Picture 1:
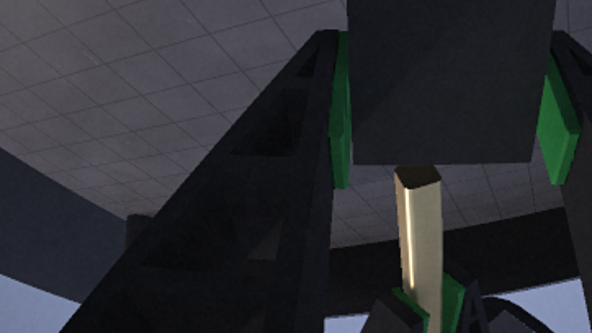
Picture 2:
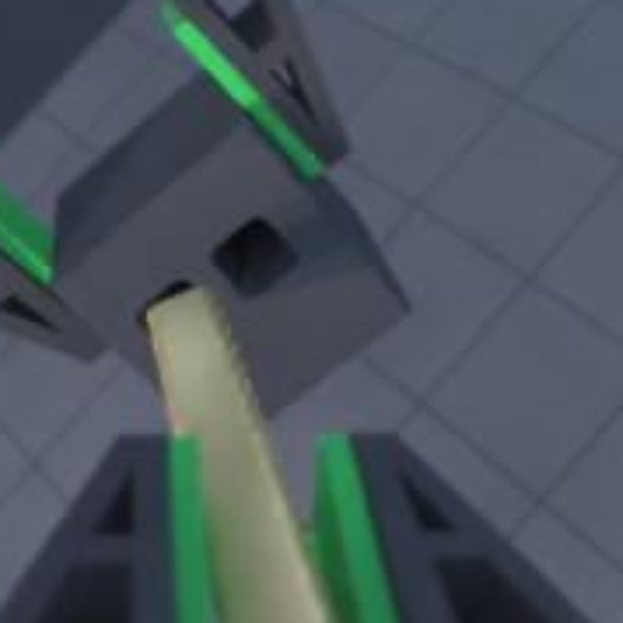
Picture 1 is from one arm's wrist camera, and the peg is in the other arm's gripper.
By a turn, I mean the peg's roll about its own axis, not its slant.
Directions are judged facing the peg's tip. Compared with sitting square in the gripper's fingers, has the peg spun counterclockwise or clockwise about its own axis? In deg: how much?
22° clockwise
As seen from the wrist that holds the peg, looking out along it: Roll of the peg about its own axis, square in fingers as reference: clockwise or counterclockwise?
counterclockwise
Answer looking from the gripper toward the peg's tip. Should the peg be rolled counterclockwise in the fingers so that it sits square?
no
